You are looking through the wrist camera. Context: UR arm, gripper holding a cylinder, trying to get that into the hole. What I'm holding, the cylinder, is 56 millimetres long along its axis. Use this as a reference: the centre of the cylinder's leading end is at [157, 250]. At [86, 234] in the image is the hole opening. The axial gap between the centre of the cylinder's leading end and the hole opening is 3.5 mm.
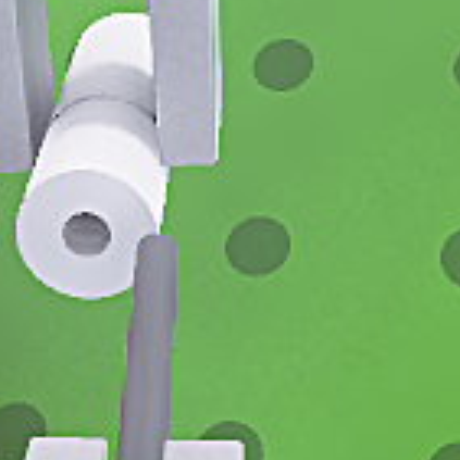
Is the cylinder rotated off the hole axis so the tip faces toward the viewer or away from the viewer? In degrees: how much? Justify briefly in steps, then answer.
If it were straight, the cylinder would be seen about 28° from end-on
It's seen about 34° from end-on
Its back end leans 34 - 28 = 6° away from the viewer, so its tip points toward the viewer
So: toward, 6 deg
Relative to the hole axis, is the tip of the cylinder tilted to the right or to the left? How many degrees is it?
left, 3 deg
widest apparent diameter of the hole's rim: 49 px
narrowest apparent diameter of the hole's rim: 44 px
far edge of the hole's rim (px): [82, 256]
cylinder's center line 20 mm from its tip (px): [147, 378]
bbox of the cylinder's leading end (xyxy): [136, 232, 179, 268]
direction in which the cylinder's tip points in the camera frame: [0.07, -0.41, 0.91]
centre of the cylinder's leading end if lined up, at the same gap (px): [82, 250]
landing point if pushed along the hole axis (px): [160, 234]
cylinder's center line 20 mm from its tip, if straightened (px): [140, 357]
